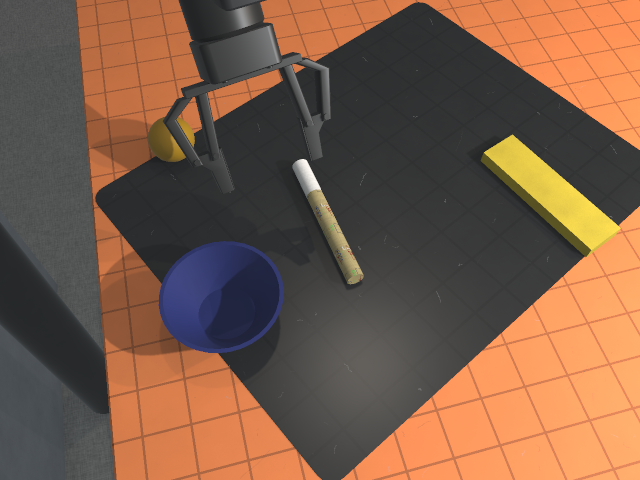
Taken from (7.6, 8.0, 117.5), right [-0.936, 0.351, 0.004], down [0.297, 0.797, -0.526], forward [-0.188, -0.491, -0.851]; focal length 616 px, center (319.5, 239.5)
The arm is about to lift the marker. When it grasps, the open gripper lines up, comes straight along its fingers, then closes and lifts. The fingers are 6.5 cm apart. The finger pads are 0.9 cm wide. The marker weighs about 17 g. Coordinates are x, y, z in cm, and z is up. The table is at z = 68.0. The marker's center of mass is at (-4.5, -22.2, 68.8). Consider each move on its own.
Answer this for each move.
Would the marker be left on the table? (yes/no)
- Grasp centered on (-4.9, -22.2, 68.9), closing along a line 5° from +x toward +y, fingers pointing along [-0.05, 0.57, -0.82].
no
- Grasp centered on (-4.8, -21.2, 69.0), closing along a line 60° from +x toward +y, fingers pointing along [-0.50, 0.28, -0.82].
yes
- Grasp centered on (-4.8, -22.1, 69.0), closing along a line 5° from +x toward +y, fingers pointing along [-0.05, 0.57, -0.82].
no
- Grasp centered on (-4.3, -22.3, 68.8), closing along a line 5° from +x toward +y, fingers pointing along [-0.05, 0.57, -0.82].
no
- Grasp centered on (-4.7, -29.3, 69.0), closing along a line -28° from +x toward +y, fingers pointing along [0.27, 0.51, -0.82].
yes
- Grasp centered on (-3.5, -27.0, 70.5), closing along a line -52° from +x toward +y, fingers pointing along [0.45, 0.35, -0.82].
yes
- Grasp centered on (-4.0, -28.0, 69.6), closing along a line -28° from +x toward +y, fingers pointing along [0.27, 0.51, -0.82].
yes
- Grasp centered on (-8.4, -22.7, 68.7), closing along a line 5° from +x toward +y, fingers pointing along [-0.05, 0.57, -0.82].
yes
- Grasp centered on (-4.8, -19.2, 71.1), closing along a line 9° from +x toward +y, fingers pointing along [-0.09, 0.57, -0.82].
yes
